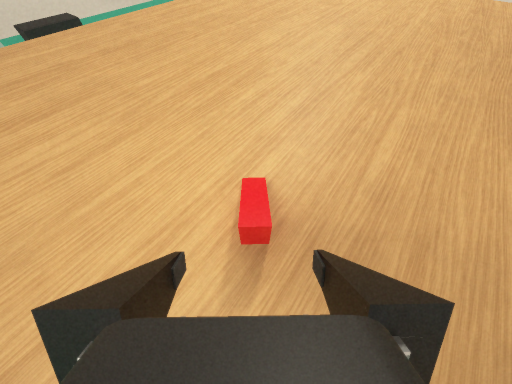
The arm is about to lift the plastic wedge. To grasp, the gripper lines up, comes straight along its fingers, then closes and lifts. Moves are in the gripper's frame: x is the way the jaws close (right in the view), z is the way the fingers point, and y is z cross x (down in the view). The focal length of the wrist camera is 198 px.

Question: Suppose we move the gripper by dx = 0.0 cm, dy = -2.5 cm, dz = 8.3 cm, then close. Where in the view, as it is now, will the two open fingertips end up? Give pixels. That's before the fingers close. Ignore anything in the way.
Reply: [212, 185] and [289, 184]

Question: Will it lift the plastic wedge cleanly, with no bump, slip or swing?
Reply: No

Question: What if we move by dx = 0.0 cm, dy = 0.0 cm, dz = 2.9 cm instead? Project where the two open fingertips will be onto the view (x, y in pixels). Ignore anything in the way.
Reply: [199, 236] and [301, 235]

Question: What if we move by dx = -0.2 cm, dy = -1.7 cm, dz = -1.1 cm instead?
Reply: [171, 244] and [317, 242]
